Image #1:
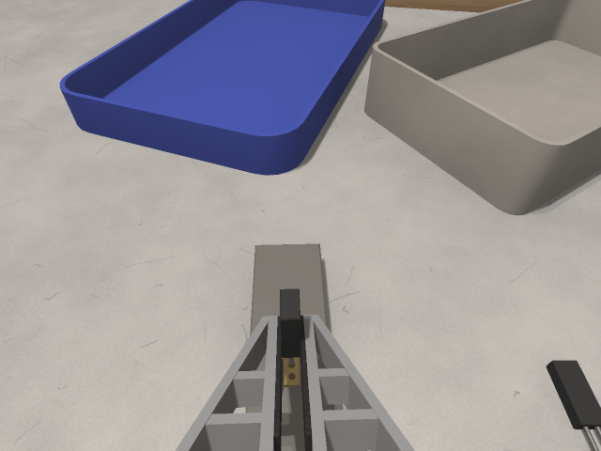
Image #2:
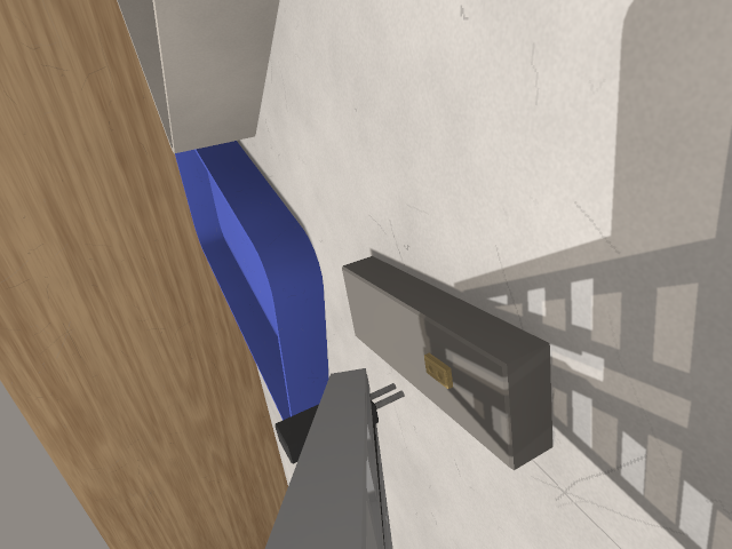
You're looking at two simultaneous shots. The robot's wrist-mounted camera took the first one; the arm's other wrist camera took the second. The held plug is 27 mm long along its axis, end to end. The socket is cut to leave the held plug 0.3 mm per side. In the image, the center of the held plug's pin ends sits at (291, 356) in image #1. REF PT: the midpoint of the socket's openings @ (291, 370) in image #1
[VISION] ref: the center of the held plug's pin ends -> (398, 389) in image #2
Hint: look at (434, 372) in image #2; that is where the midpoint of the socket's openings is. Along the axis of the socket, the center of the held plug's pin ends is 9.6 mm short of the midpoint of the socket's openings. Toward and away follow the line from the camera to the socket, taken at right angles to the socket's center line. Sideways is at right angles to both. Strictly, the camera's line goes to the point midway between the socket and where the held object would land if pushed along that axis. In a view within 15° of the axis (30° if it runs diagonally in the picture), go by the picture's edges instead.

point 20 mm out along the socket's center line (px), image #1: (291, 337)
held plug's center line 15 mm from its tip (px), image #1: (290, 329)
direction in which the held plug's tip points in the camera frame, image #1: [0.00, 0.68, 0.73]
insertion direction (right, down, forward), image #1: [-0.01, 0.68, 0.73]
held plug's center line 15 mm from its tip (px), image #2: (336, 418)
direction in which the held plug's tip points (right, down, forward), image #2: [0.88, -0.31, 0.37]
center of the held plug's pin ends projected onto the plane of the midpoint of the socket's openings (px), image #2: (435, 372)
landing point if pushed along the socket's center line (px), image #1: (291, 370)

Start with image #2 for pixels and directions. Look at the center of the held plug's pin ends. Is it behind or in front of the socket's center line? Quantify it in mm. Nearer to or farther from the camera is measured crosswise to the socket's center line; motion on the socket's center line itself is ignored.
0.2 mm in front
